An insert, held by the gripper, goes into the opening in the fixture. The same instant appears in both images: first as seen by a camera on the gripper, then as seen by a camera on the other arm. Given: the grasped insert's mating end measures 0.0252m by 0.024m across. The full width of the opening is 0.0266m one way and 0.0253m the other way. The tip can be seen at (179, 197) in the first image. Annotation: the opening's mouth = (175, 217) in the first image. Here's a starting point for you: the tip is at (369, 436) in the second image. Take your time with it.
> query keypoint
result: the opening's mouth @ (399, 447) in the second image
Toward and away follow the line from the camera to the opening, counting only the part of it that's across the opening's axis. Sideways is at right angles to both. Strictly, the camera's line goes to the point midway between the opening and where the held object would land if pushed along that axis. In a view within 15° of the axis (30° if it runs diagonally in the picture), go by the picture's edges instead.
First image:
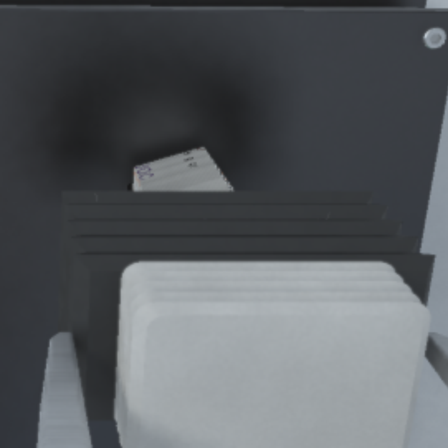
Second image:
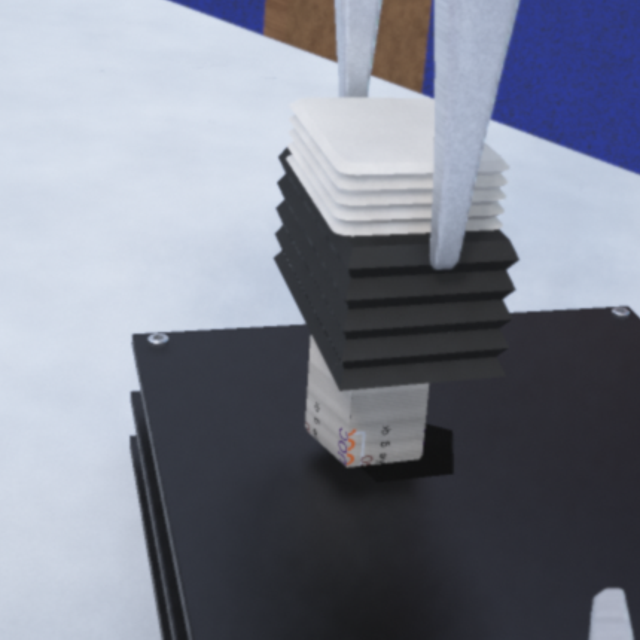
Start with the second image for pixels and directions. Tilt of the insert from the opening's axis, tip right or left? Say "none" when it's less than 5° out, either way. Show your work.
Tip at (369, 436)
50 mm back along its center line: (387, 209)
If it were straight, that would be at (393, 211)
The difference has a component of 5.4 px left
At about 5.24 px/mm, that's 5.4 / 5.24 = 1.0 mm
Its tail end leans asin(1.0 / 50) = 1° that way, so its tip points right
So: none
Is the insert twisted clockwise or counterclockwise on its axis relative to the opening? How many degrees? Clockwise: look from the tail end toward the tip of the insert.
0°
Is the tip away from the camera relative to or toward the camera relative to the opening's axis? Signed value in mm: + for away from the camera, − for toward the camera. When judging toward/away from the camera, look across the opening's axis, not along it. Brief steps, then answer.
The second image: tip at (369, 436), opening at (399, 447)
The first image: tip at (179, 197), opening at (175, 217)
Let g be the gap along the axis, d the offset away from the second image's camera, and s the offset to the right in the second image
s ≈ -6.4 mm
In the second image it looks 1.6 mm out along the axis: 0.84 g + 0.54 d + 0.01 s = 1.6
In the first image it looks 2.4 mm across the axis (right is positive): 0.75 d - 0.66 s = 2.4
Solving: g = 3.5 mm, d = -2.4 mm
So: -2.4
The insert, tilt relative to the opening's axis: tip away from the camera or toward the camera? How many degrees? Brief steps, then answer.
Tip at (369, 436)
50 mm back along its center line: (387, 209)
If it were straight, that would be at (393, 211)
The difference has a component of 1.9 px away from the camera
At about 1.94 px/mm, that's 1.9 / 1.94 = 1.0 mm
Its tail end leans asin(1.0 / 50) = 1° that way, so its tip points toward the camera
So: Toward, 1°
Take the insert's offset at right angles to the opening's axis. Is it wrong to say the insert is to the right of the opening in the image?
Yes
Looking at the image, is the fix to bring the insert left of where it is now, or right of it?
The fix is to bring it right.
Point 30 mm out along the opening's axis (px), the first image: (203, 292)
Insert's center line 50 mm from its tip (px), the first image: (244, 333)
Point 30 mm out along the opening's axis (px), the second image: (414, 319)
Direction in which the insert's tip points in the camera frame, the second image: [-0.10, 0.94, 0.34]
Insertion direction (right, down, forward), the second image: [-0.12, 0.93, 0.36]
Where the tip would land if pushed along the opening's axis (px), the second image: (368, 450)
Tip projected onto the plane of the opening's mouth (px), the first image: (176, 189)
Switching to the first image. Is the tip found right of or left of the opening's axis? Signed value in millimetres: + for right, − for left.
2.5
